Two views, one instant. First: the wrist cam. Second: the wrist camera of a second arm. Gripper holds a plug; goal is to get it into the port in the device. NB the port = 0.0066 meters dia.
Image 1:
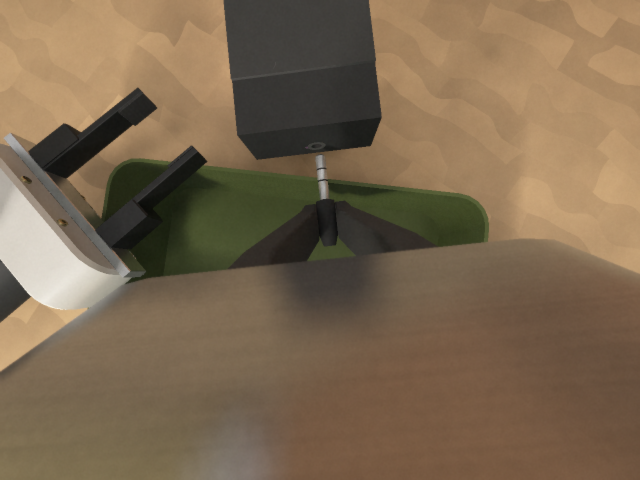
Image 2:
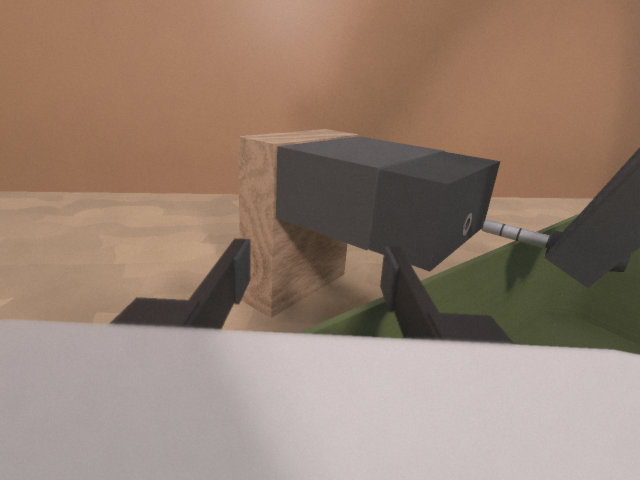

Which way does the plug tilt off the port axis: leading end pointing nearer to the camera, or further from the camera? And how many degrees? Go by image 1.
0°
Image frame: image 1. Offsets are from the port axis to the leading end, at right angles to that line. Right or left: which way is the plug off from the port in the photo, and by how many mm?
Right, 1.7 mm
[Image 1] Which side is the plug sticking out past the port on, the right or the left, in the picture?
right
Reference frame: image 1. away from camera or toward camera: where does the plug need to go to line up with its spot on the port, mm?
away from camera, 1.3 mm
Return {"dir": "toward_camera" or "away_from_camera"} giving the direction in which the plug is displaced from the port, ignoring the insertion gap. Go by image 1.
{"dir": "toward_camera"}
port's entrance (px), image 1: (316, 146)
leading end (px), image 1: (320, 155)
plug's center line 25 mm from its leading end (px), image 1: (324, 193)
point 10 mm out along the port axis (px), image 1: (318, 161)
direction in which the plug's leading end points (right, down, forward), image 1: [-0.11, -0.99, 0.05]
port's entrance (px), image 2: (467, 224)
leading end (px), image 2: (482, 224)
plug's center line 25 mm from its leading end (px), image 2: (537, 239)
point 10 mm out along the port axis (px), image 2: (487, 229)
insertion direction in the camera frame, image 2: [-0.78, -0.29, 0.55]
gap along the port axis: 6.9 mm
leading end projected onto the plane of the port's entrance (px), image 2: (469, 221)
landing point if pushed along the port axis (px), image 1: (318, 145)
